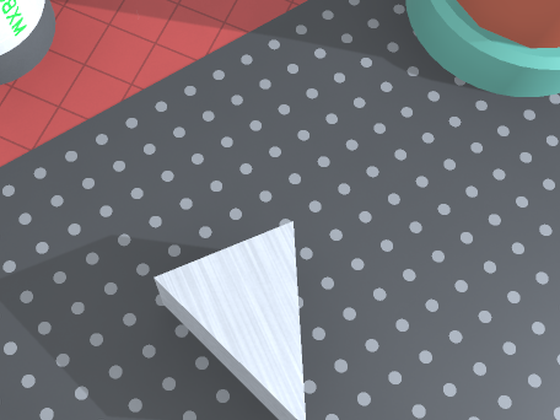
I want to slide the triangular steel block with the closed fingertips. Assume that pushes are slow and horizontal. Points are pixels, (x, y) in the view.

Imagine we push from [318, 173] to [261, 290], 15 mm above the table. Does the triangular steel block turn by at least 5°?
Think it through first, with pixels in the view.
In the view, it goes mostly down.
The center of mass is at [246, 317].
The push's line passes through the center of mass.
Pushing down, through the center of mass, slides it with almost no turn.
Answer: No.
